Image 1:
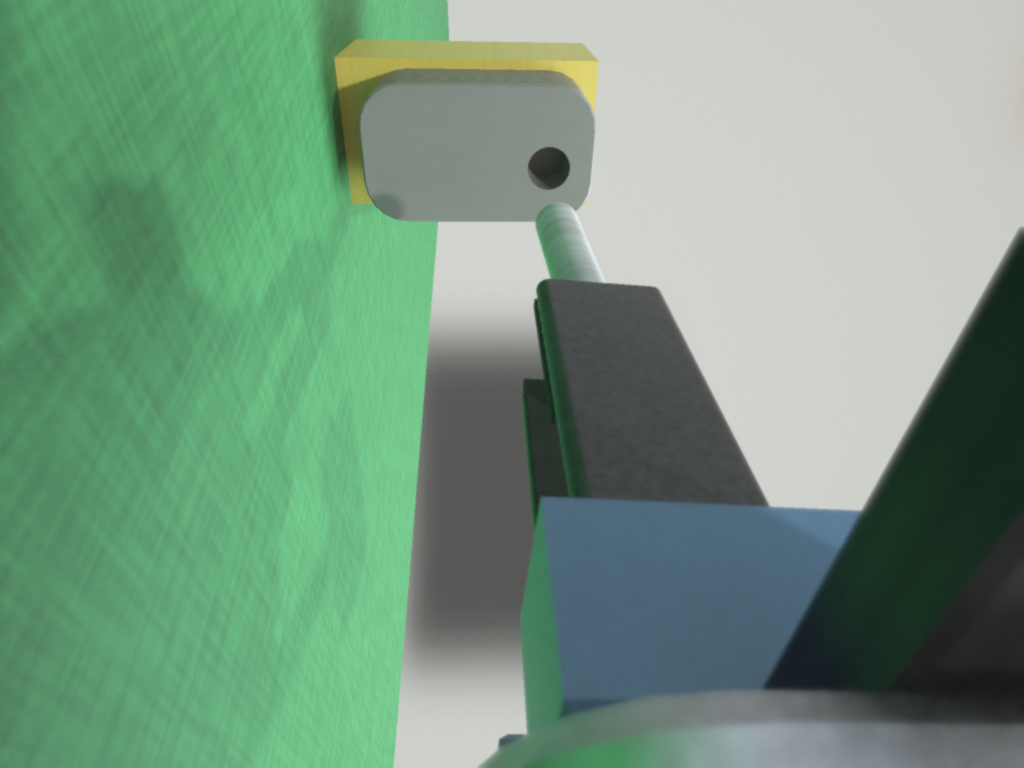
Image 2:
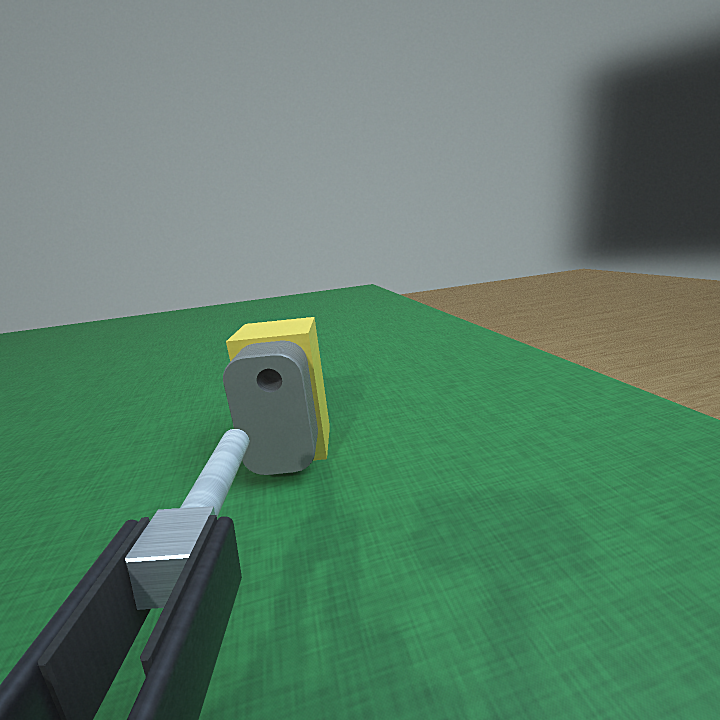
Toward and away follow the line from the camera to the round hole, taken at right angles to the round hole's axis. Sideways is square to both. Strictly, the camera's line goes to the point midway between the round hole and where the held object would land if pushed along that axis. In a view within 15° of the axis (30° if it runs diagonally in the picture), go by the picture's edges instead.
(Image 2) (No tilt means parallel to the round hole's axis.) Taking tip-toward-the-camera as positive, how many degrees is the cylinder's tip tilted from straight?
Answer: -4 degrees
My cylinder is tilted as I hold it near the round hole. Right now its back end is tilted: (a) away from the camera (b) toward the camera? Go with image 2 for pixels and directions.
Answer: b
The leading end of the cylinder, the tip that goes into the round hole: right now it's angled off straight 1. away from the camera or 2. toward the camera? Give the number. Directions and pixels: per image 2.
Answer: 1
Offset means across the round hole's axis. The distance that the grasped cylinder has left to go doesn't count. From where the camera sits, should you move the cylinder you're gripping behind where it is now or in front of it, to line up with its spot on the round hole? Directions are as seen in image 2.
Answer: In front
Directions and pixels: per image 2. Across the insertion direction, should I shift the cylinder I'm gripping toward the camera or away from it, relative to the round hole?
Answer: I should shift it toward the camera.
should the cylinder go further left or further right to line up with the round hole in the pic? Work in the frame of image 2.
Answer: further right
